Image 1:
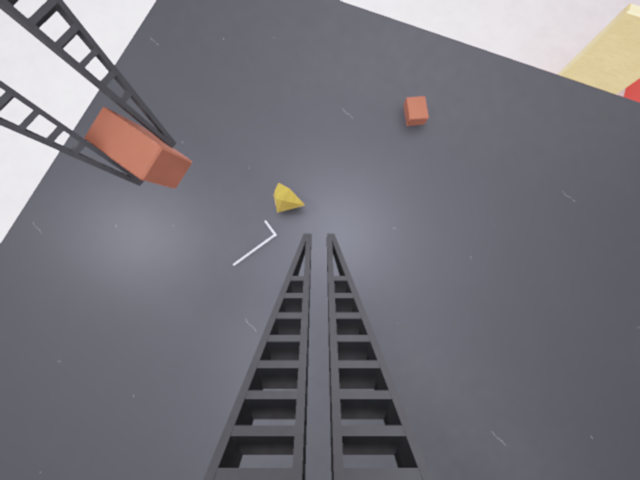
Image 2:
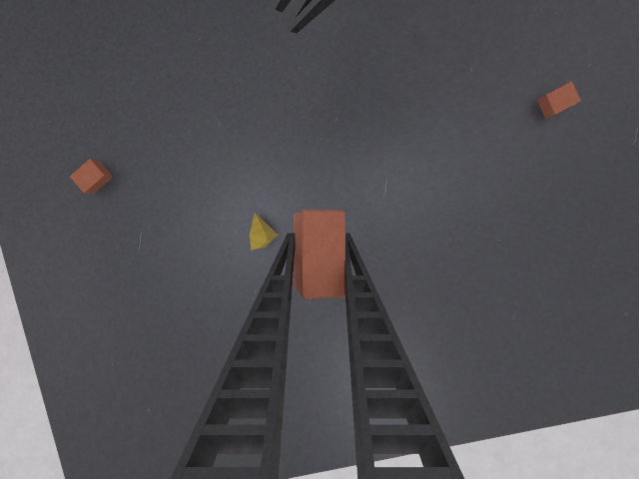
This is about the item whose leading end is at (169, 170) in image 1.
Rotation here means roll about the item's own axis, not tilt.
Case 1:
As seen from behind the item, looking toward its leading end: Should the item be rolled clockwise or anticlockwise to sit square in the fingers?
anticlockwise
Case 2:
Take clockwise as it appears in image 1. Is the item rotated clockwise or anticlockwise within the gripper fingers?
anticlockwise
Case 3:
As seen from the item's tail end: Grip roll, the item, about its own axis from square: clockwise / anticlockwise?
clockwise
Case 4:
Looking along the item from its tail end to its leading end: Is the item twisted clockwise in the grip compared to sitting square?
yes
